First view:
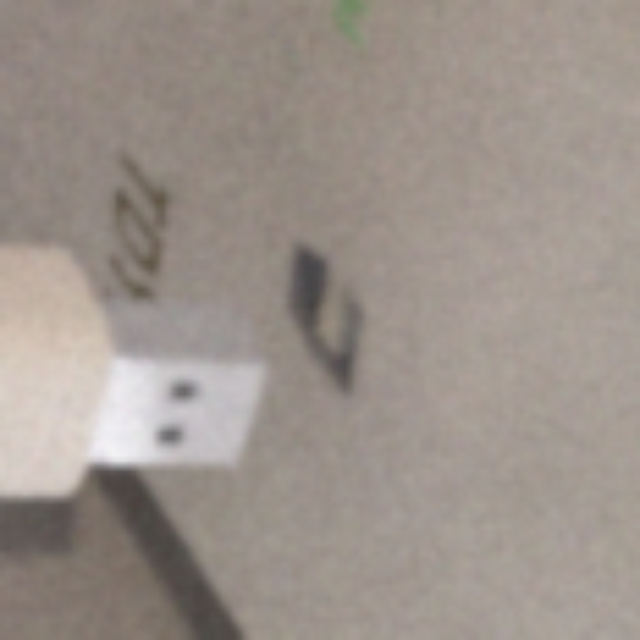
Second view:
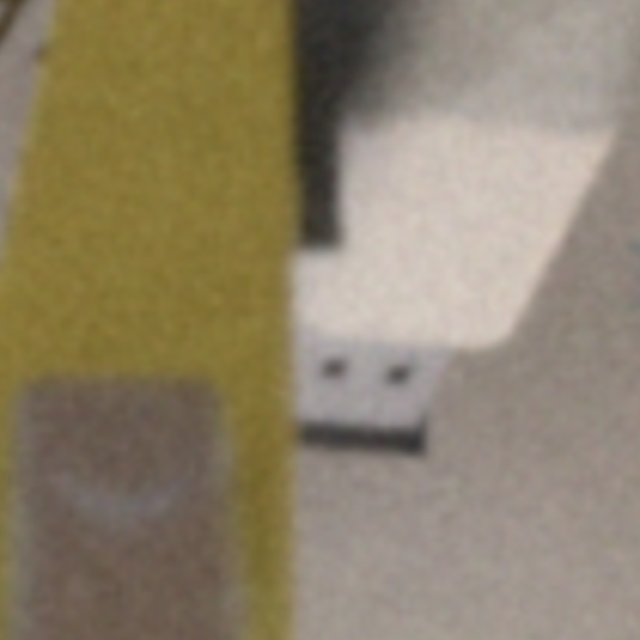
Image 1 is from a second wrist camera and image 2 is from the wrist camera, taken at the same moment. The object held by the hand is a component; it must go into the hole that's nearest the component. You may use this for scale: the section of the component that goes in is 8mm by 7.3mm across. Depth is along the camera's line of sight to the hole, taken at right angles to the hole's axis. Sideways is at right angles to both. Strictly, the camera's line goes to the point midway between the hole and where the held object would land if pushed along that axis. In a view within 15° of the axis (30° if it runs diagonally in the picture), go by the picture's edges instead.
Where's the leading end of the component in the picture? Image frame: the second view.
(340, 364)
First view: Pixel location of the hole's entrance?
(322, 313)
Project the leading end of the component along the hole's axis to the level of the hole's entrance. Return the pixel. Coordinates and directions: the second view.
(340, 414)
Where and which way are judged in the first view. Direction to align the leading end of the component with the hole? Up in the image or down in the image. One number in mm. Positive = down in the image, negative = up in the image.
-1.9
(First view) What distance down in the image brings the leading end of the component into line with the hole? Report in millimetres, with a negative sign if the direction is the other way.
-1.9
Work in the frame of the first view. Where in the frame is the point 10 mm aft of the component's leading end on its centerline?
(96, 370)
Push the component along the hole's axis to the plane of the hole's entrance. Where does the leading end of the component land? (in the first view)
(336, 341)
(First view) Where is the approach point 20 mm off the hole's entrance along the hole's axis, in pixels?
(67, 396)
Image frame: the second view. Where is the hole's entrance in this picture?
(357, 385)
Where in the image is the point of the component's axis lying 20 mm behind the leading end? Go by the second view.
(429, 161)
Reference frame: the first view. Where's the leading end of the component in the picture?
(232, 375)
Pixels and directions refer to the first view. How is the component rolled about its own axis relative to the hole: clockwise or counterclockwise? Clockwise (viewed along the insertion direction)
Counterclockwise
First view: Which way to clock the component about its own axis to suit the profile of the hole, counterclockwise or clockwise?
Clockwise
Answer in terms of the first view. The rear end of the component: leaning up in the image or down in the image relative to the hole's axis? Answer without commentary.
Up
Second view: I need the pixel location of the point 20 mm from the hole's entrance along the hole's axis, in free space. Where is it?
(358, 253)
